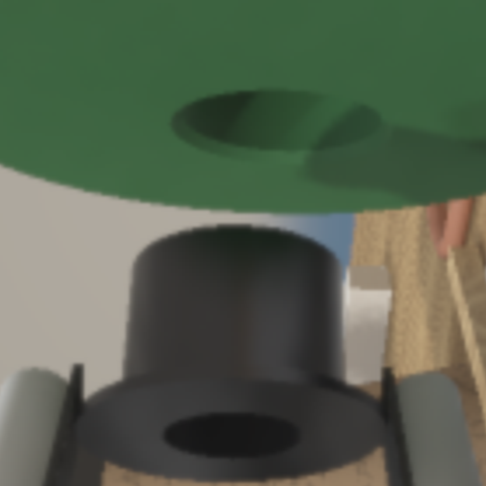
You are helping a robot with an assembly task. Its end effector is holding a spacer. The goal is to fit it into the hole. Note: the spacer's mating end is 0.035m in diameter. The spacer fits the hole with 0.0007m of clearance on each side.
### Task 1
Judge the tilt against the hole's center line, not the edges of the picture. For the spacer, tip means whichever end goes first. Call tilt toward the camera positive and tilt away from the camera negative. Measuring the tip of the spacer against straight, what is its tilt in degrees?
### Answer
-15°
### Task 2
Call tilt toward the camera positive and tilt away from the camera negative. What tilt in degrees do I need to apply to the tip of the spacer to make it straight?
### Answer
+15°
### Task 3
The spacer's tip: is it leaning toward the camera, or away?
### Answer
away
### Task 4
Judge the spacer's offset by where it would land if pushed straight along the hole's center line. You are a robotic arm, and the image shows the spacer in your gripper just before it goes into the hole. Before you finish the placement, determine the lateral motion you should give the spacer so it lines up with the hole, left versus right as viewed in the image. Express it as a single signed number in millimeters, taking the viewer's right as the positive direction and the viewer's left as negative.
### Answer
+6 mm
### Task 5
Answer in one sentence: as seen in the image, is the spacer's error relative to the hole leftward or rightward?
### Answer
Its error is leftward.
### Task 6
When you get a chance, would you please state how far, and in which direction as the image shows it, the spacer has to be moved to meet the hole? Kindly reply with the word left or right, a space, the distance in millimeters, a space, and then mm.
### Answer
right 6 mm
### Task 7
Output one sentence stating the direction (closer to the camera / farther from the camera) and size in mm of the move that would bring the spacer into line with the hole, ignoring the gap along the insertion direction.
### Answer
Move it 7 mm farther from the camera.
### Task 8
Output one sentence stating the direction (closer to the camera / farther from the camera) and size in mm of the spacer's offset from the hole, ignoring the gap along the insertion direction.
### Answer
The spacer is 7 mm closer to the camera.
